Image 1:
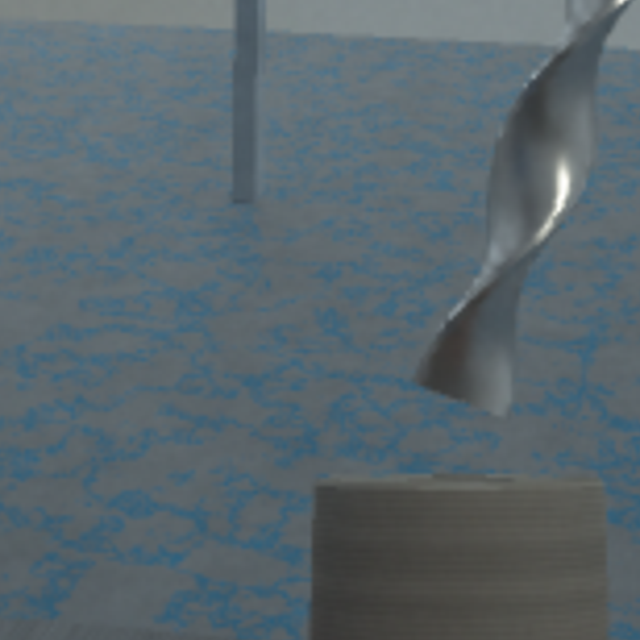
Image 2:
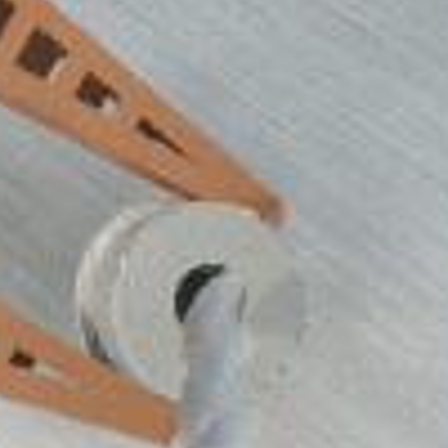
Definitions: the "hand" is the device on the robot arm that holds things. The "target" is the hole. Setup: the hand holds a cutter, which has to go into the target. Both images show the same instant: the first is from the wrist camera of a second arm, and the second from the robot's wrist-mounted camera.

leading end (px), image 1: (459, 401)
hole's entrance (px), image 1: (459, 478)
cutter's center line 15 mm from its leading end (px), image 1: (524, 211)
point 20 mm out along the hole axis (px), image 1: (459, 206)
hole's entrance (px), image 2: (210, 302)
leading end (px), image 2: (219, 303)
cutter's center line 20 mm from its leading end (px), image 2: (218, 369)
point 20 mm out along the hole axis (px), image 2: (243, 304)
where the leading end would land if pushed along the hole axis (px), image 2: (211, 302)
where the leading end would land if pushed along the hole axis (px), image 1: (459, 478)
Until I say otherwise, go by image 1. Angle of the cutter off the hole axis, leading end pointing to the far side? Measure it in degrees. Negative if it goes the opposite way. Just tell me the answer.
0
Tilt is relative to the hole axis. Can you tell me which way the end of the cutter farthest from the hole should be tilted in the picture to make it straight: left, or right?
Left
